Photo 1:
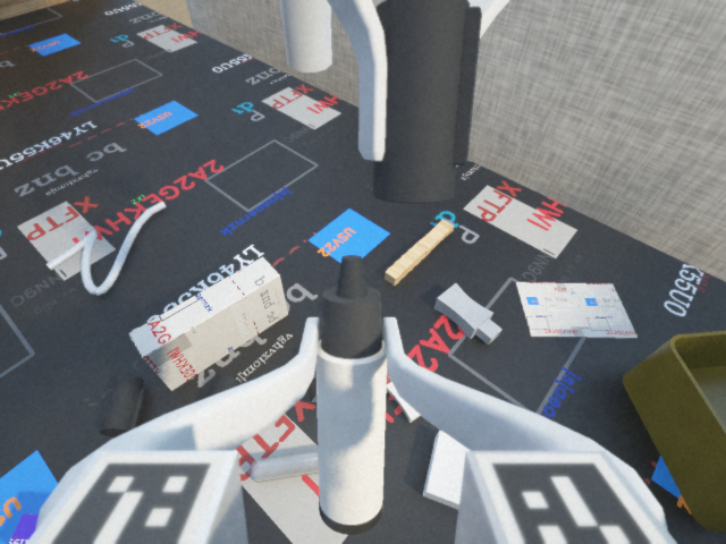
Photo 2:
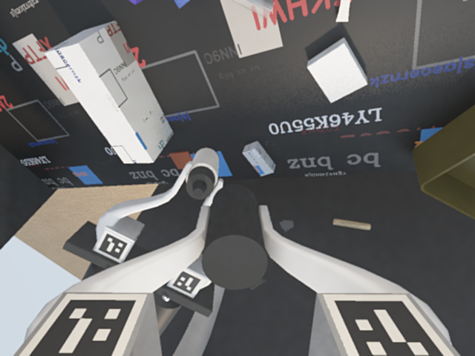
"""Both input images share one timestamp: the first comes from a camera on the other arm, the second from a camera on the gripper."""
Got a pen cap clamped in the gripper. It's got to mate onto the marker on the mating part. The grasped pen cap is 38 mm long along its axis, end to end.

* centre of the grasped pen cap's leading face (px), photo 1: [412, 196]
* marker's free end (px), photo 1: [351, 257]
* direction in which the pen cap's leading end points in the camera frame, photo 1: [0.00, 0.94, 0.35]
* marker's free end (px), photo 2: [198, 192]
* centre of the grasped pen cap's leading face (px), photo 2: [234, 204]
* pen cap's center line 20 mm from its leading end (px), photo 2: [234, 230]
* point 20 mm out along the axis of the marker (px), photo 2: [193, 210]
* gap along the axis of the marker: 13 mm
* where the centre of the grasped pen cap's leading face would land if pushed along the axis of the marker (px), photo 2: [233, 193]
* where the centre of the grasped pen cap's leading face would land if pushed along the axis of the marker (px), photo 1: [409, 249]
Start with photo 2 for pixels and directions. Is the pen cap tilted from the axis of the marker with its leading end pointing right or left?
right
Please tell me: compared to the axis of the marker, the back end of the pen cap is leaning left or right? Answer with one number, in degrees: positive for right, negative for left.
-2
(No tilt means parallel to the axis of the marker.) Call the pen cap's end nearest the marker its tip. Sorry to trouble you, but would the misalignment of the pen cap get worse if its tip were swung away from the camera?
No
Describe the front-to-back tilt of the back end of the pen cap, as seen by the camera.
Leaning away from the camera
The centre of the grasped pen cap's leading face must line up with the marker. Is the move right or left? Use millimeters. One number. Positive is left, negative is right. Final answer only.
16
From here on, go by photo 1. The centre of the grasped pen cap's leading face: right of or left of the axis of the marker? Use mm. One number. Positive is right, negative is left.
13
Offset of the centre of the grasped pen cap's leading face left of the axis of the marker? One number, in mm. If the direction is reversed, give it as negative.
-13
